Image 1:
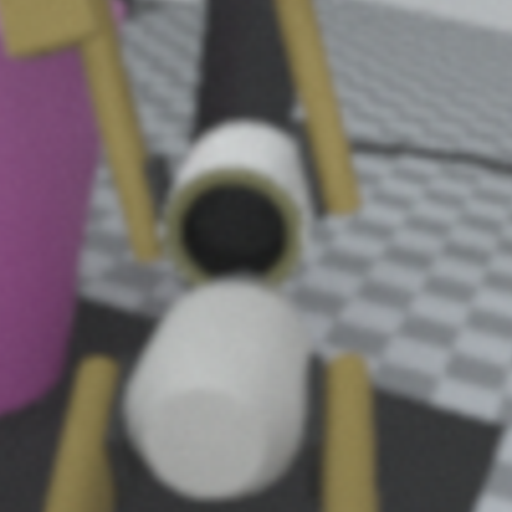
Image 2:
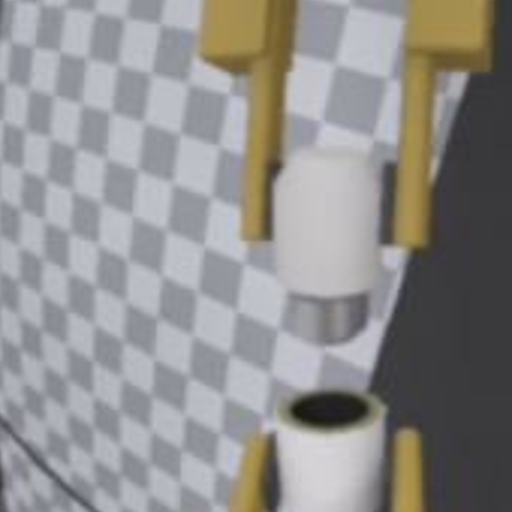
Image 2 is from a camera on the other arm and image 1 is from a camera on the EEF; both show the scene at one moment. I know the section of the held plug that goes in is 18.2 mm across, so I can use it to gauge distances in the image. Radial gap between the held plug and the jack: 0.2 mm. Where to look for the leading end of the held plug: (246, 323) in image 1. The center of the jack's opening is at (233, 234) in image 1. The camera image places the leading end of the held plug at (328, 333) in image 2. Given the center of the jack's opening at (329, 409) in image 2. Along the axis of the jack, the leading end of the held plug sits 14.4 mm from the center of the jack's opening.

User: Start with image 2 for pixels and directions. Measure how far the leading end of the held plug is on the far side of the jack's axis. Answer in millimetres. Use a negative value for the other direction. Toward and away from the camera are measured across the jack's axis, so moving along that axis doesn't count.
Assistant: 9.9

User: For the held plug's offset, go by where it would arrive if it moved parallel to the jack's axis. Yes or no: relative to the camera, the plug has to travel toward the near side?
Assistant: Yes

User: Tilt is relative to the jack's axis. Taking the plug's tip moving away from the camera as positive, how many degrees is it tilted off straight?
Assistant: 5.4°
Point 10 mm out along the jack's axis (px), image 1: (227, 257)
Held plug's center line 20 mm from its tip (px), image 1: (228, 374)
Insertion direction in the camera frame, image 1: [0.00, -0.39, 0.92]
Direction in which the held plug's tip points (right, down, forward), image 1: [0.04, -0.31, 0.95]
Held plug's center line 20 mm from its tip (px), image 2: (328, 250)
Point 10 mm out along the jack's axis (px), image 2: (328, 368)
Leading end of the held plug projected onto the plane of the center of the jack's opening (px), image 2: (330, 390)
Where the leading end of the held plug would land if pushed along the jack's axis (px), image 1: (254, 286)

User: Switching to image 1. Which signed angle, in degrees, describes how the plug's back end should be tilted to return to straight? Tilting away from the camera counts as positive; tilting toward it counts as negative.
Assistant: +4.2°

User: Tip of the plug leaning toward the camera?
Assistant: No
